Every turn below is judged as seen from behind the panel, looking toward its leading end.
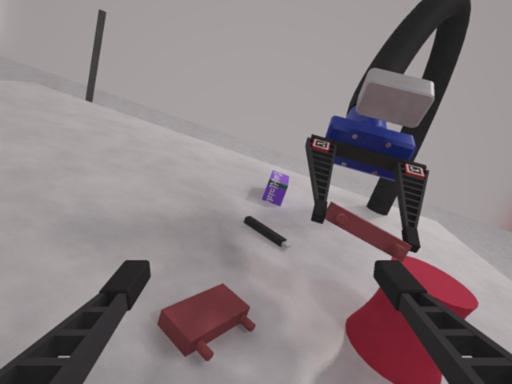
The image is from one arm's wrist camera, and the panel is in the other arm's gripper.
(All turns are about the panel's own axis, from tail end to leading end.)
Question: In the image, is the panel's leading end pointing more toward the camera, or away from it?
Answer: toward
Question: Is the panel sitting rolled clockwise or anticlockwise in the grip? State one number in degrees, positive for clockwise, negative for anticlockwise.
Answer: -12
